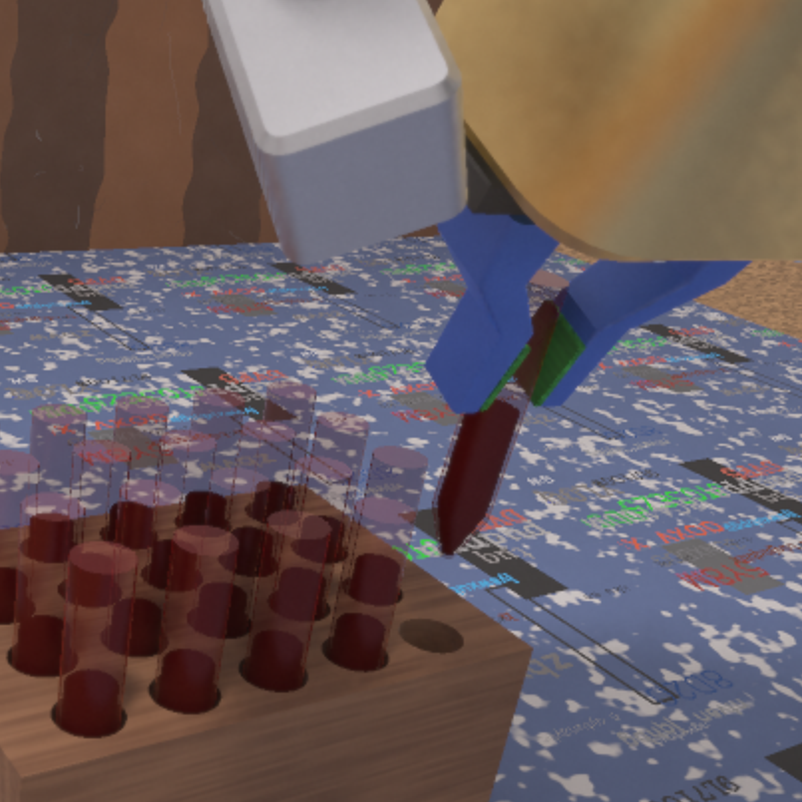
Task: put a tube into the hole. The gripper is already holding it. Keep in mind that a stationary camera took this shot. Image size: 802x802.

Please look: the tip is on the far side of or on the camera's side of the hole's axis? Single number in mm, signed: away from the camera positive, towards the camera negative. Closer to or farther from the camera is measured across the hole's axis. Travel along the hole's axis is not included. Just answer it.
0
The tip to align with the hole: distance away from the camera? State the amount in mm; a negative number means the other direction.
0
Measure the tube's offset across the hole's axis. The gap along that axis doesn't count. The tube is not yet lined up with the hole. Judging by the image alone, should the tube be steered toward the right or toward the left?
Toward the right
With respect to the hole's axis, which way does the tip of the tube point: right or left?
Left
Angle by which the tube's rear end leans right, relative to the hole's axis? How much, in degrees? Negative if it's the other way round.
4
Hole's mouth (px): (431, 635)
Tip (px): (445, 555)
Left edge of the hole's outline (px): (398, 627)
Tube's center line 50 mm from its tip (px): (514, 346)
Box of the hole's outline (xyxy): [398, 618, 463, 653]
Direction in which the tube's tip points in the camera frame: [-0.16, 0.86, 0.49]
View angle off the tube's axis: 64°
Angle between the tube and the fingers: 23°
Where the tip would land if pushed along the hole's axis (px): (426, 633)
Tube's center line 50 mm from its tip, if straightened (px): (497, 341)
